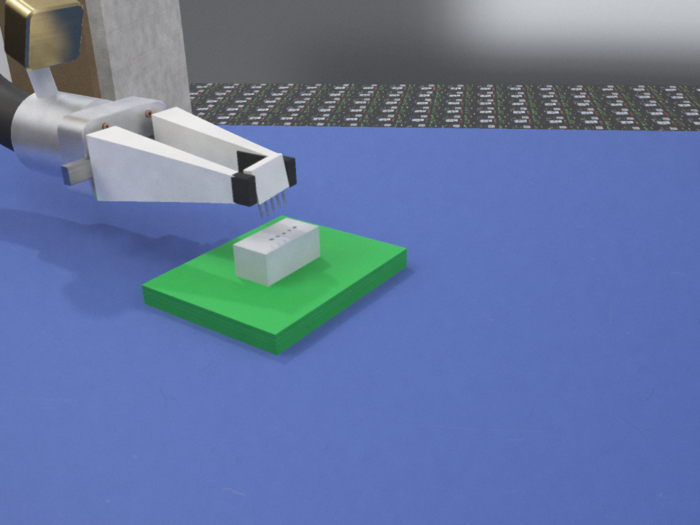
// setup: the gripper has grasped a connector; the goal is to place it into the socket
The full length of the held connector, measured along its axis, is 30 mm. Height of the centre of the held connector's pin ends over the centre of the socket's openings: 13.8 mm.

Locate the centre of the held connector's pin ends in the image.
[274, 211]
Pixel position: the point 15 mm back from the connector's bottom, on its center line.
[268, 186]
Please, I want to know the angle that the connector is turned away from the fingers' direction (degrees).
83.2
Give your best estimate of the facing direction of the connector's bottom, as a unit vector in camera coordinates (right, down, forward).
[0.17, 0.89, 0.42]
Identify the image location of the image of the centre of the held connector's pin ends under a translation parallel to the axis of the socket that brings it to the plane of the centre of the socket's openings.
[276, 233]
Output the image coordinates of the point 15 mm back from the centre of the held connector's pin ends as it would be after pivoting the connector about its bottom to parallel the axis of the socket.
[272, 186]
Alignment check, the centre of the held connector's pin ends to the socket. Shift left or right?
right
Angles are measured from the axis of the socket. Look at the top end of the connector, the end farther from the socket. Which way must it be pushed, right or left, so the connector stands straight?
Right
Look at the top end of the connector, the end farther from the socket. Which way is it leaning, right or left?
Left
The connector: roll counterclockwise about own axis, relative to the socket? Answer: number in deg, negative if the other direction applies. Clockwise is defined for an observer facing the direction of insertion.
1.5
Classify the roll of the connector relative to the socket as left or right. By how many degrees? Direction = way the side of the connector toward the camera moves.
1.5 degrees right
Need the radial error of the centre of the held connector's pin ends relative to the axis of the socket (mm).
4.2
